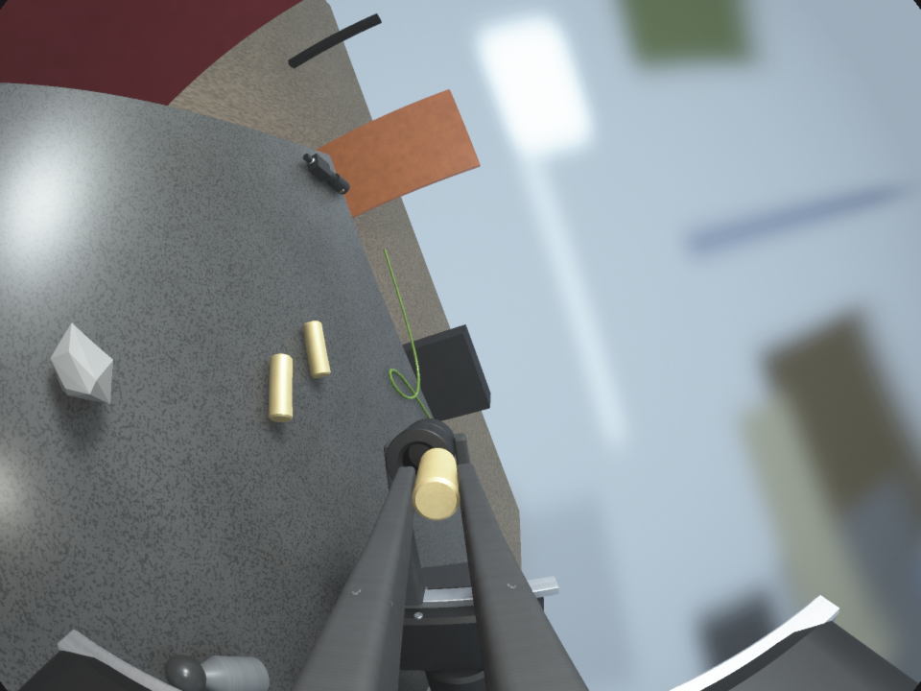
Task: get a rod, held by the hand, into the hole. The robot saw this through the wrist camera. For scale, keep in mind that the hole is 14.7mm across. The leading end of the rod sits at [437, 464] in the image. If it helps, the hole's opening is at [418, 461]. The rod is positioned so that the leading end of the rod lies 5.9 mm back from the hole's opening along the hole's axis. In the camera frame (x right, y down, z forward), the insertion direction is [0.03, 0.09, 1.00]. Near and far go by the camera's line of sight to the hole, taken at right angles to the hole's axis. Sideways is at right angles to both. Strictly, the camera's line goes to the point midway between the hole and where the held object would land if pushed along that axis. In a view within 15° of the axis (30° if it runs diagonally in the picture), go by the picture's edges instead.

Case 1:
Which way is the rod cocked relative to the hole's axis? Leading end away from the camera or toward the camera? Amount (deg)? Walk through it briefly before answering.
Leading end at [437, 464]
30 mm back along its center line: [436, 490]
If it were straight, that would be at [429, 486]
The difference has a component of 0.4 px away from the camera
At about 2.89 px/mm, that's 0.4 / 2.89 = 0.1 mm
Its tail end leans asin(0.1 / 30) = 0° that way
Answer: 0 deg
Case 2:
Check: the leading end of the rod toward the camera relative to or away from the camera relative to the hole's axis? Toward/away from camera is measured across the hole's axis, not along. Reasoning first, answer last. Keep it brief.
Leading end at [437, 464], hole at [418, 461]
Gap along the axis ≈ 5.9 mm
Pushed straight in, it lands at [439, 461]
Its miss has a component of 9.7 px toward the camera
Scale that way ≈ 2.27 px/mm
Offset = 9.7 / 2.27 = 4.3 mm
Answer: Toward
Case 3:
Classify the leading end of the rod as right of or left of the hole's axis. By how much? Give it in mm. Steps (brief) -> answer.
Leading end at [437, 464], hole at [418, 461]
Gap along the axis ≈ 5.9 mm
Pushed straight in, it lands at [439, 461]
Its miss has a component of 17.9 px right
Scale that way ≈ 2.39 px/mm
Offset = 17.9 / 2.39 = 7.5 mm
Answer: Right, 7.5 mm
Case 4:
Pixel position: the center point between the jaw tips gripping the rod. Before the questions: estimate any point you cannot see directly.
[436, 478]
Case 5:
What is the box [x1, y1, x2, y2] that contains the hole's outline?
[401, 445, 436, 478]
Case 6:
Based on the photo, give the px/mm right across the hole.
2.4
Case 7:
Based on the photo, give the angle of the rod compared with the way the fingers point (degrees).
5 deg
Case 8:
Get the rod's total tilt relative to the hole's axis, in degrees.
5 deg
